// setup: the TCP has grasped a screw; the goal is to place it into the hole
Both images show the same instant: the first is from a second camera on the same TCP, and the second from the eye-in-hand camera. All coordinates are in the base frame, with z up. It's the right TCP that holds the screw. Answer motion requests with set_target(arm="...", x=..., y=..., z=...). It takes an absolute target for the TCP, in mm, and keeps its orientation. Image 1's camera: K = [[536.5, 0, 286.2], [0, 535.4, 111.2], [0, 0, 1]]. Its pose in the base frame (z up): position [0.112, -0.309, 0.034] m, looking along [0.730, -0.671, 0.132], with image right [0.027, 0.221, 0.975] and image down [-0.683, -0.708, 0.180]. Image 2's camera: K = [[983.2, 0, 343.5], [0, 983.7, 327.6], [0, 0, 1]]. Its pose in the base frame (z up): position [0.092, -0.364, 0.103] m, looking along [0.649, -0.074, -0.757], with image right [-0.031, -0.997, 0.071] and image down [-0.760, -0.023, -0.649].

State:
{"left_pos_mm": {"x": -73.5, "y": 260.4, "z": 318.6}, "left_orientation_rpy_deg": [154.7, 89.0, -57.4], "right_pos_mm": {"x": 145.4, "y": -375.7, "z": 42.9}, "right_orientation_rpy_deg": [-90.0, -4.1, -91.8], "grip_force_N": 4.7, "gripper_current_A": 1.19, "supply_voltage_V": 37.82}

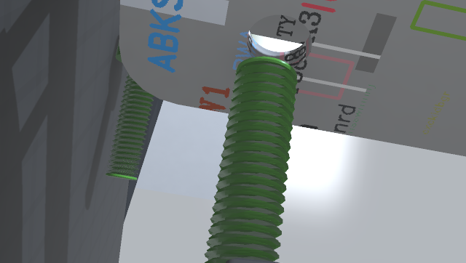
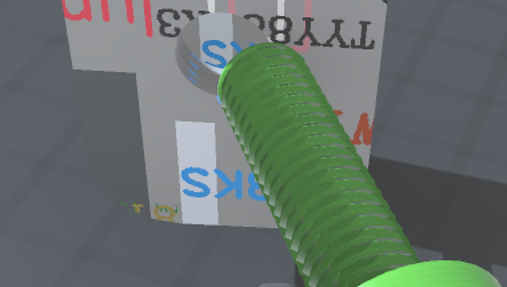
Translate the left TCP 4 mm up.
set_target(arm="left", x=-73.5, y=260.4, z=322.6)

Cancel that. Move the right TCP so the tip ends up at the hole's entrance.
set_target(arm="right", x=148.1, y=-371.7, z=43.9)
